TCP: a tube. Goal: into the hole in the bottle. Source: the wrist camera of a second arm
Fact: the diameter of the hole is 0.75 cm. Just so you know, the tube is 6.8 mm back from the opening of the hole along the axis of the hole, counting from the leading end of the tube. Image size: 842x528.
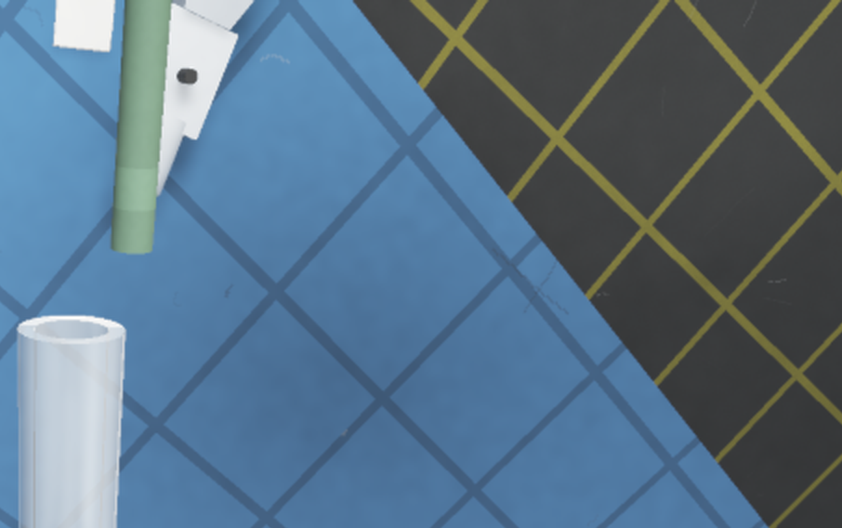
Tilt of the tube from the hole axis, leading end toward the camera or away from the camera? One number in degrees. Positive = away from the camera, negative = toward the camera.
+2
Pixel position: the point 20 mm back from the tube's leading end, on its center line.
[146, 23]
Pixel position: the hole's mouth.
[71, 329]
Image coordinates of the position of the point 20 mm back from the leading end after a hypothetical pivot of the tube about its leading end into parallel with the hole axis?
[142, 23]
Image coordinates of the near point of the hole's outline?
[70, 339]
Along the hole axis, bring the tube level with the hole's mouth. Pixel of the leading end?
[128, 316]
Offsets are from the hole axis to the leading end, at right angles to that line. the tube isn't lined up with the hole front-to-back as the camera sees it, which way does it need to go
forward, toward the camera
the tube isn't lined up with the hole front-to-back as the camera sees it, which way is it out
back, away from the camera
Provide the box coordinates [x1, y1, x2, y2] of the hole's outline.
[34, 319, 108, 339]
